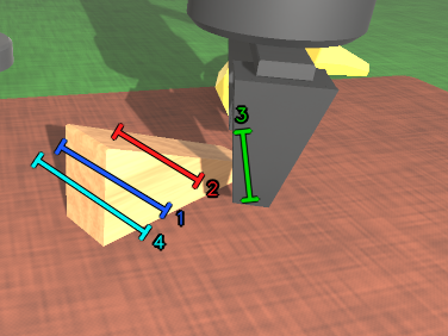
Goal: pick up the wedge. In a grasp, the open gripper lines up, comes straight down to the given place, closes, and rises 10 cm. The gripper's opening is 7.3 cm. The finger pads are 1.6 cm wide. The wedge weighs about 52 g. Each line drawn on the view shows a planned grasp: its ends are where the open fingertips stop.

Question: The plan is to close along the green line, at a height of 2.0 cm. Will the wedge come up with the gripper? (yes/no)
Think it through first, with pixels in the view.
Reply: Open fingertips: (250, 199) and (242, 131)
Way in: clear.
Between the pads: nothing. They close 0.4 cm short of it.
Answer: no
